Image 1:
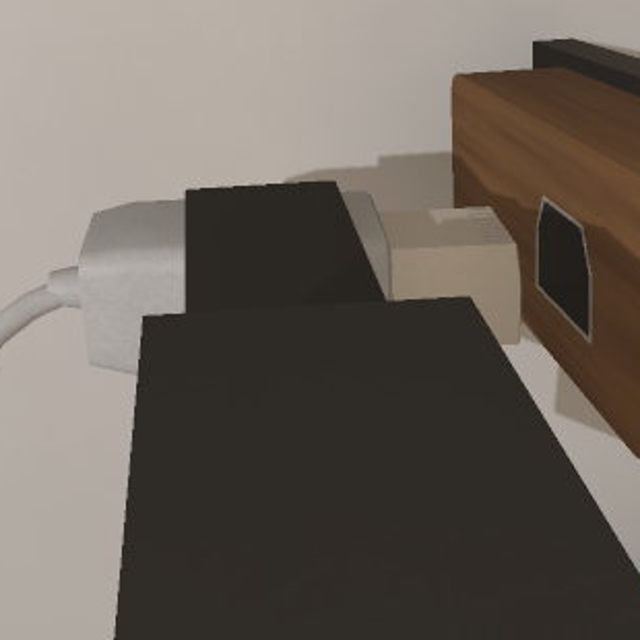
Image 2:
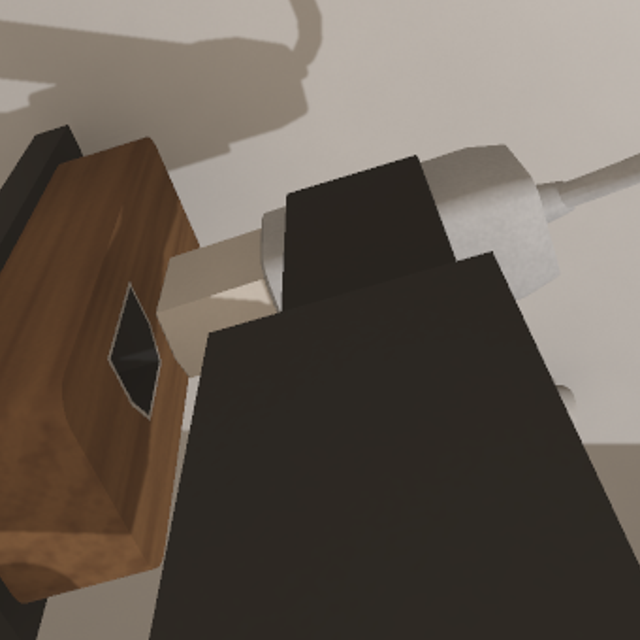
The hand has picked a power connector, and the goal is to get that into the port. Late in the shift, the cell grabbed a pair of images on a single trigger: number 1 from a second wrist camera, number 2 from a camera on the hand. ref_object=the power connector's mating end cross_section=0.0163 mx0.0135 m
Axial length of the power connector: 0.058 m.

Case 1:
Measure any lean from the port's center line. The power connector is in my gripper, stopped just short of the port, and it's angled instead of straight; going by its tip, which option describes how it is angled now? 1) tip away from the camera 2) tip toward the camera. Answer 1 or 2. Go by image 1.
2
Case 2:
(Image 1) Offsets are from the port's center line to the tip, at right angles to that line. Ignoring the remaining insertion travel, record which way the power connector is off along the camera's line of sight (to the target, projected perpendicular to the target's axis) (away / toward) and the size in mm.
Away, 4 mm
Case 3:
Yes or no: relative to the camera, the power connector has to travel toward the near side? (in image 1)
Yes
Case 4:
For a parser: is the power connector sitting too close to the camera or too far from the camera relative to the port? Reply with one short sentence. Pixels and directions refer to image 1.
It is too far from the camera.
